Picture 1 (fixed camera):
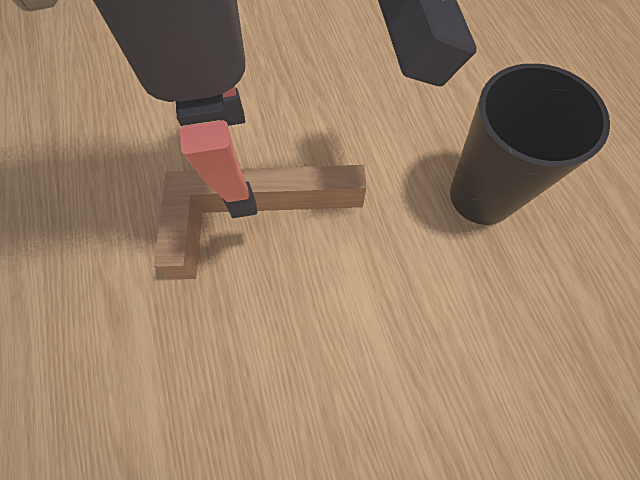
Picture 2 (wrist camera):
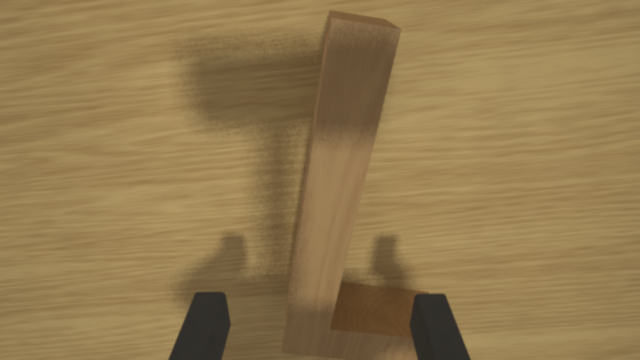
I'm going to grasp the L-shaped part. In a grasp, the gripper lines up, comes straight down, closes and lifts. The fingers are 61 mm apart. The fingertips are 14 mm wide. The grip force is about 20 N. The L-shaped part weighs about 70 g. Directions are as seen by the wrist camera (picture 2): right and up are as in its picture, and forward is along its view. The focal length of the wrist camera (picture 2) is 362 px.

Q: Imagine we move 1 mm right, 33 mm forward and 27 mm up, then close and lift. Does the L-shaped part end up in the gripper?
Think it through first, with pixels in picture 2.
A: Open fingertips: (251, 217) and (395, 218)
Their height above the table: 11 mm
Way in: clear.
The fingers overlap it by 19 mm from their tips.
Width at the pads: 21 mm
Once gripped, the pads press on it head-on.
Weight: about 70 g
Center of mass: (342, 244), 14 mm horizontally from the middle of where it's gripped
The pads can hold that.
Answer: Yes.

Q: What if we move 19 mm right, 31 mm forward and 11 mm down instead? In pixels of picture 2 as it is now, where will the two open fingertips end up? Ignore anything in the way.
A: (292, 308) and (437, 309)

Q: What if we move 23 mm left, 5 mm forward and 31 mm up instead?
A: (165, 214) and (340, 215)

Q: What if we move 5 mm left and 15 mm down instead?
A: (214, 354) and (397, 355)
